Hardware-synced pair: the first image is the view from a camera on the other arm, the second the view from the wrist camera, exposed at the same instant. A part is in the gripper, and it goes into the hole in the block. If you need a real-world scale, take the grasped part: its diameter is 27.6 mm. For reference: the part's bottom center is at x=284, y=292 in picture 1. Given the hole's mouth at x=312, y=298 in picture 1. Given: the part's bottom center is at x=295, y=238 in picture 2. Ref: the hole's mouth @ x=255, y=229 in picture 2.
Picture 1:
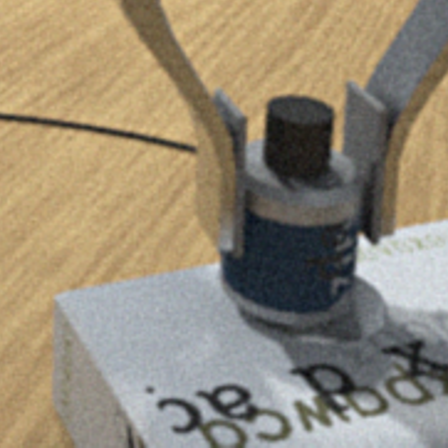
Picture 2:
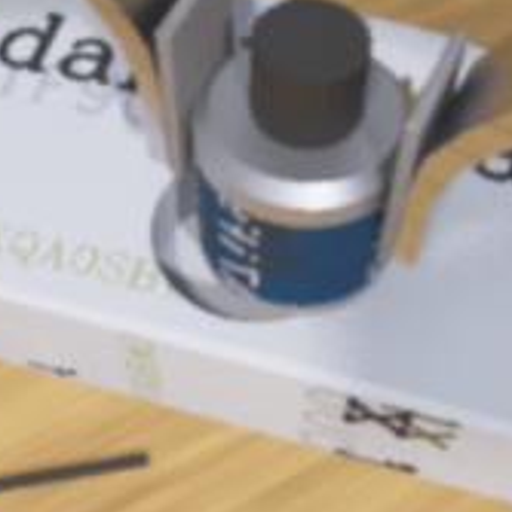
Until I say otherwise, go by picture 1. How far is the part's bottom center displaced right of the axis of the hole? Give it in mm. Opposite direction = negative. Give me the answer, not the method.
-6
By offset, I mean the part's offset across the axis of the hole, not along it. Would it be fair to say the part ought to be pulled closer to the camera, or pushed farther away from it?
pushed
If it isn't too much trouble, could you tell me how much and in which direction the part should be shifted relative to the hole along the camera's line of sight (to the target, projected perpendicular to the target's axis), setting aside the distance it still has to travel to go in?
3 mm away from the camera
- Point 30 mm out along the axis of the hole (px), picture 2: x=257, y=103
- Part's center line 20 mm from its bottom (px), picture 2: x=302, y=154
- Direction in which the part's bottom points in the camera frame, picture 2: [0.03, 0.39, 0.92]
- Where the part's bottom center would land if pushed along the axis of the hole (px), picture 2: x=294, y=245
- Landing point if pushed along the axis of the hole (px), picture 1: x=284, y=301
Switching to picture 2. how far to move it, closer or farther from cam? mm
farther, 2 mm
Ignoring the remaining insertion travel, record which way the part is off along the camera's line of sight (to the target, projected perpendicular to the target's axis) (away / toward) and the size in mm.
Toward, 2 mm
